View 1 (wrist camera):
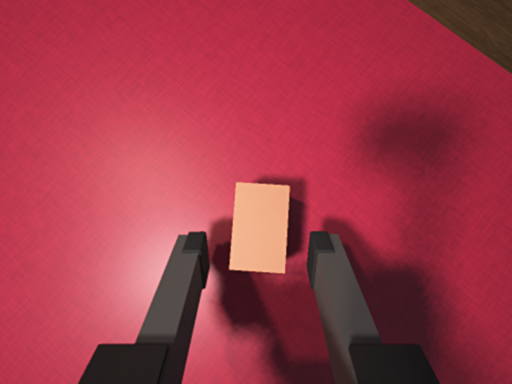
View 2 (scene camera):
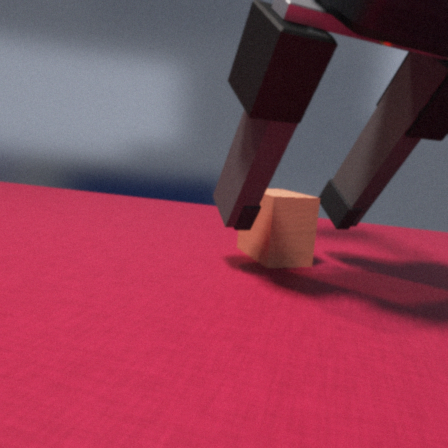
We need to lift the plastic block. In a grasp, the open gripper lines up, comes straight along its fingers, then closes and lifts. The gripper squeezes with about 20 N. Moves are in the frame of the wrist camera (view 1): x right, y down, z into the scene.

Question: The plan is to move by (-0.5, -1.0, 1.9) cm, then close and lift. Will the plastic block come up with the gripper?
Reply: Yes.
